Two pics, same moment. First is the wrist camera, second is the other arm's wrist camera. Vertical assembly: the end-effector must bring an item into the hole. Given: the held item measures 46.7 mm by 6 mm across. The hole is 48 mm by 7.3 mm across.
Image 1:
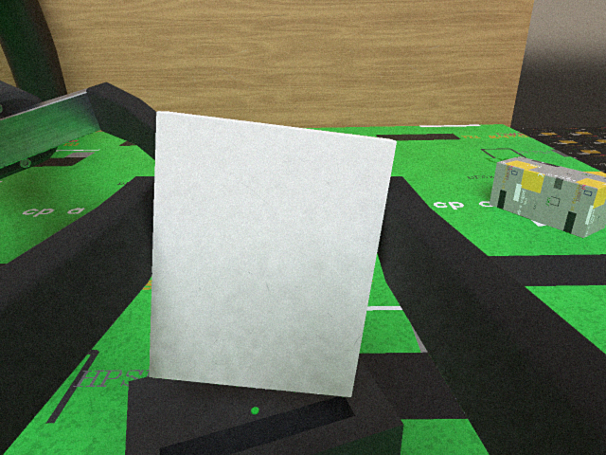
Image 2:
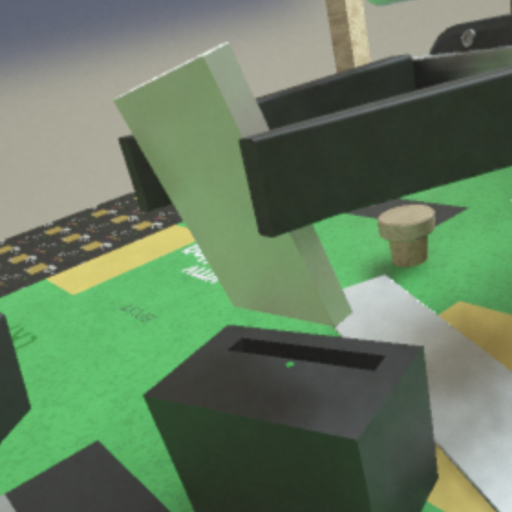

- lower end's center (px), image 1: (252, 380)
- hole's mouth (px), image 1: (260, 431)
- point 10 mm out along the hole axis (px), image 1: (258, 402)
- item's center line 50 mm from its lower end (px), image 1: (274, 170)
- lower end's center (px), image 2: (287, 309)
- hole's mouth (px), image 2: (302, 352)
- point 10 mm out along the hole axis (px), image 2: (294, 321)
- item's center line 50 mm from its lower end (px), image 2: (185, 117)
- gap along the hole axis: 15 mm
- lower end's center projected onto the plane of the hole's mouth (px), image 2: (299, 357)
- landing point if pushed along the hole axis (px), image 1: (256, 424)

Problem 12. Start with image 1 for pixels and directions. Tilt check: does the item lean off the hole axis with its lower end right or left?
left

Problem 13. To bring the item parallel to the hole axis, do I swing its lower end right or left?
right

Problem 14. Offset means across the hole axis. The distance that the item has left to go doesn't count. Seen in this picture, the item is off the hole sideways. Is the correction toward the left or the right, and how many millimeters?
Toward the right, 1 mm

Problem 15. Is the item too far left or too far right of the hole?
left

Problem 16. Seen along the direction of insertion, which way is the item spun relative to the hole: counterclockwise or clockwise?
It's spun clockwise.

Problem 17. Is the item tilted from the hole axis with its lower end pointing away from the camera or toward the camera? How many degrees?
toward, 8°

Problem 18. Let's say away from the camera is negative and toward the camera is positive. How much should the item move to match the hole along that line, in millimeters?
+2 mm

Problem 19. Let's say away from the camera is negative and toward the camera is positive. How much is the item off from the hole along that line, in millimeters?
-2 mm

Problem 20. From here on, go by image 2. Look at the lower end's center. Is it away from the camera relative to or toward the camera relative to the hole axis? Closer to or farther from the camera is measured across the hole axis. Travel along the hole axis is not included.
toward

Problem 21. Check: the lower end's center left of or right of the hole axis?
left
